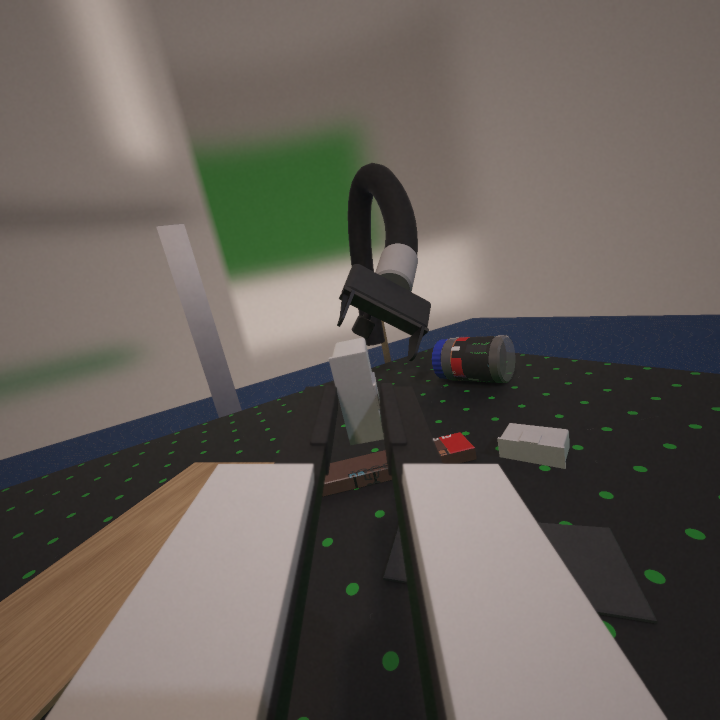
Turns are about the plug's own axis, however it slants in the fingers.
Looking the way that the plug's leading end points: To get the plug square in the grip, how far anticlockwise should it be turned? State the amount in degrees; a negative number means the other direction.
-11.8
